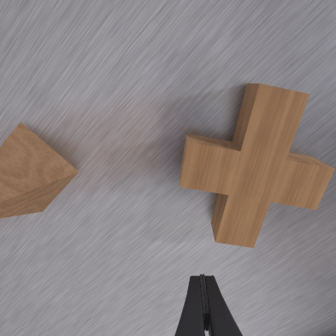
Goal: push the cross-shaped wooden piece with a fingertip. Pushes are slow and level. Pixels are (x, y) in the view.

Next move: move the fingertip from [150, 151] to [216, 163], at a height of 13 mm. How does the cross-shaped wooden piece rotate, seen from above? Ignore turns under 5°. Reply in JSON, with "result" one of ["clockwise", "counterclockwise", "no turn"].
{"result": "no turn"}
